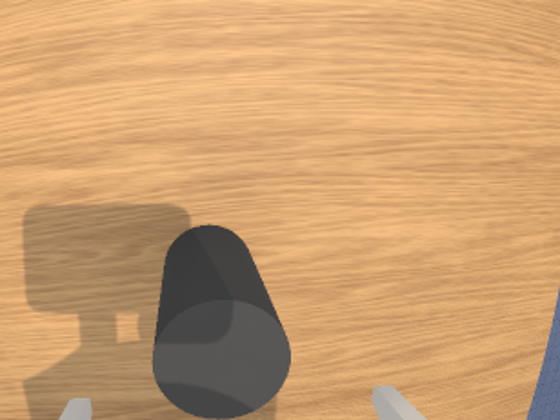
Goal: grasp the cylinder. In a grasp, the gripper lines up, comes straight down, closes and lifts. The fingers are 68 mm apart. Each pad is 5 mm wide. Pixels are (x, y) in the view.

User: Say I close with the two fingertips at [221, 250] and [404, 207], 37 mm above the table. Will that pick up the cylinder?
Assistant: No.
